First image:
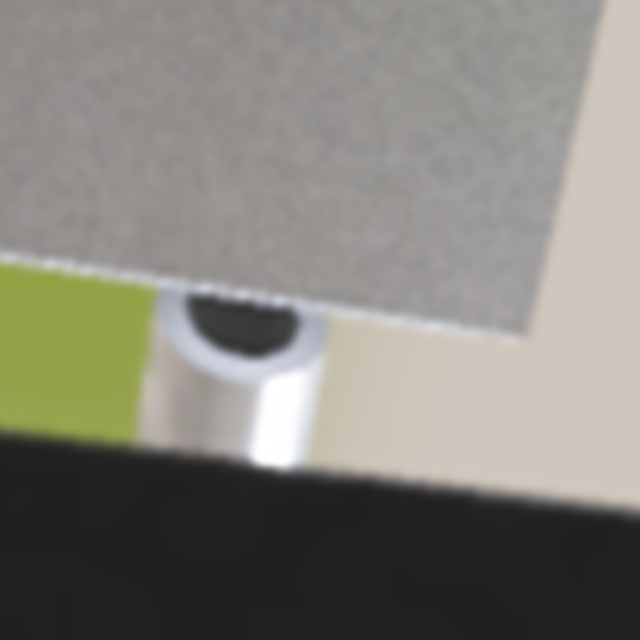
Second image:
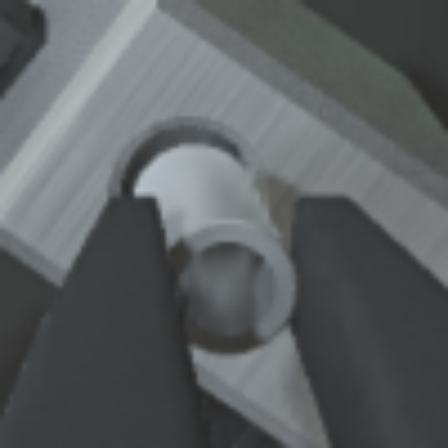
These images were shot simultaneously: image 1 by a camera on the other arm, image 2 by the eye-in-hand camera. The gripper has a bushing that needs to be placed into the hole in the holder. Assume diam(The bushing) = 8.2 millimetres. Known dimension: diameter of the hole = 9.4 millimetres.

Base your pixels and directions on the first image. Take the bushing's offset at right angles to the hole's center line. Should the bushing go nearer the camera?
Yes

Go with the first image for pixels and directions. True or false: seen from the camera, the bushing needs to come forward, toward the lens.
True

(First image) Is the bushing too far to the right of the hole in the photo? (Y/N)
Y

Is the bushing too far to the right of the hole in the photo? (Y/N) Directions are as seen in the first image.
Y

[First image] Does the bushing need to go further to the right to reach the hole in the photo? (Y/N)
N
